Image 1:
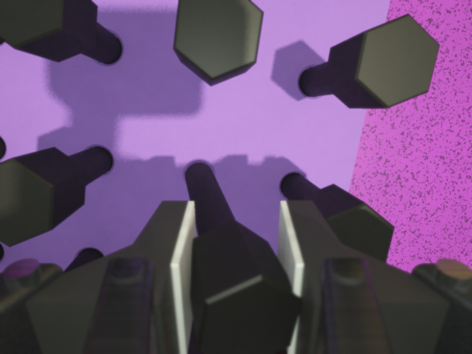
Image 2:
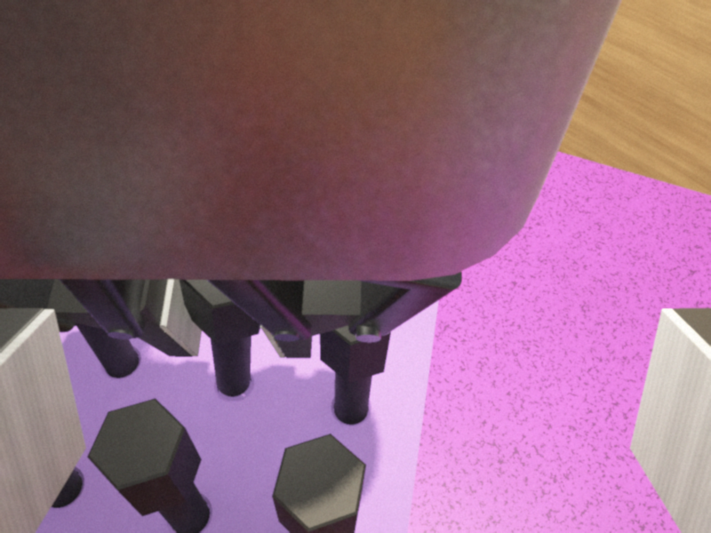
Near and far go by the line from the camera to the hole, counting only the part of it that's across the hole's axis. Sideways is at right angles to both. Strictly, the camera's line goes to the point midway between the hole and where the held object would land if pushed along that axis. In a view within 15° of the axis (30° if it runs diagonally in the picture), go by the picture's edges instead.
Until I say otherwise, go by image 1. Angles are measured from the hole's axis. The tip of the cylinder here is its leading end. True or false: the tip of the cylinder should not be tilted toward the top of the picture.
True

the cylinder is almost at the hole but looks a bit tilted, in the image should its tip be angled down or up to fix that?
its tip should be angled down.

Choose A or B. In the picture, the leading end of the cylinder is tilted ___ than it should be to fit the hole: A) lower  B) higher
B

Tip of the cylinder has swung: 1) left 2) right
1

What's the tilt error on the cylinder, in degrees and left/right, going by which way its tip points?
7.5° left

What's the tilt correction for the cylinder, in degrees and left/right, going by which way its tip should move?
7.5° right
